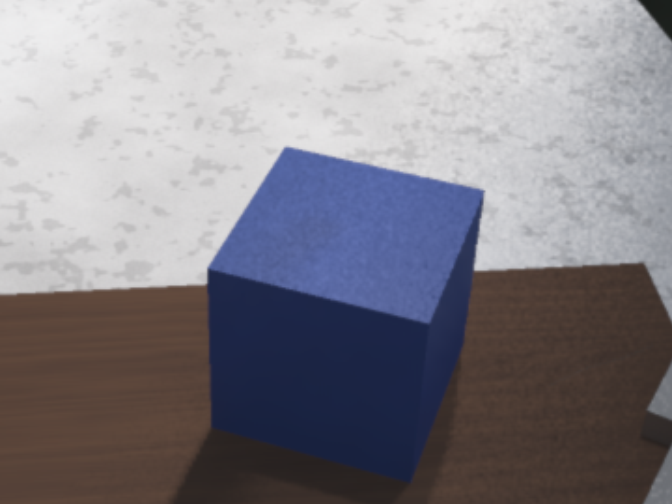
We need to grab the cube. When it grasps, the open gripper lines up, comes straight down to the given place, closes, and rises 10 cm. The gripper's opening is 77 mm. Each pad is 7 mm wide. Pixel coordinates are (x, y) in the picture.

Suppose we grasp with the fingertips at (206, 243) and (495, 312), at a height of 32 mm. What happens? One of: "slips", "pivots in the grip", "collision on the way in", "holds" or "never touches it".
holds
